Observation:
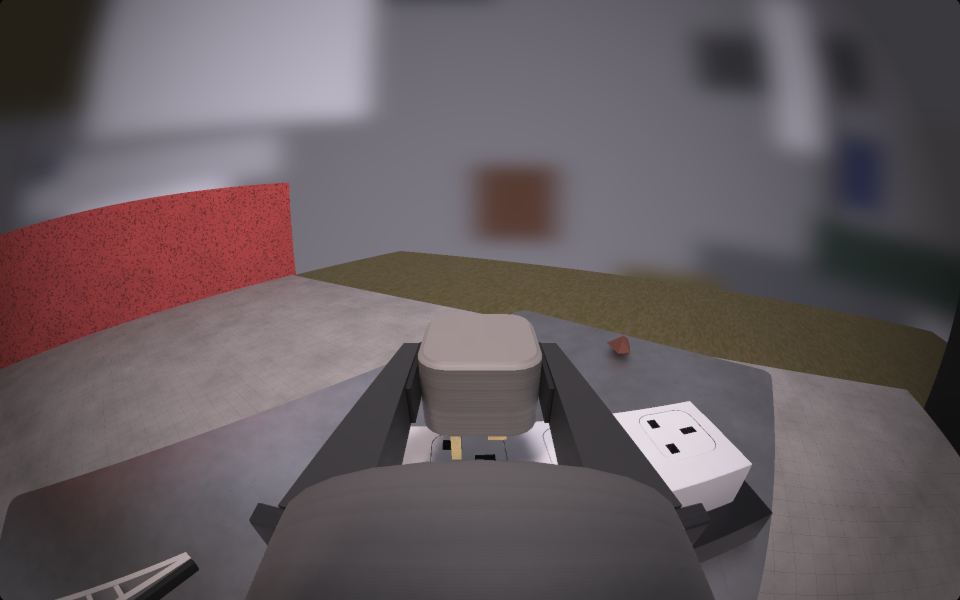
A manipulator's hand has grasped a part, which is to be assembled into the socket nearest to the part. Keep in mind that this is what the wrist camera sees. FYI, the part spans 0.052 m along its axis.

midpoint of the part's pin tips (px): (479, 437)
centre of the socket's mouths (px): (468, 459)
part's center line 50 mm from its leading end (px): (479, 338)
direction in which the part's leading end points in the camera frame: [0.00, 0.93, 0.36]
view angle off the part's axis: 46°
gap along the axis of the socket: 11.4 mm
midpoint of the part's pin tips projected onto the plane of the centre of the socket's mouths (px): (480, 456)
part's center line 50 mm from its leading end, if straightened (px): (479, 334)
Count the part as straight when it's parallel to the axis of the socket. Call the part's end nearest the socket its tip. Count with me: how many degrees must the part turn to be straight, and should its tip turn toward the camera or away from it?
4 degrees, toward the camera.
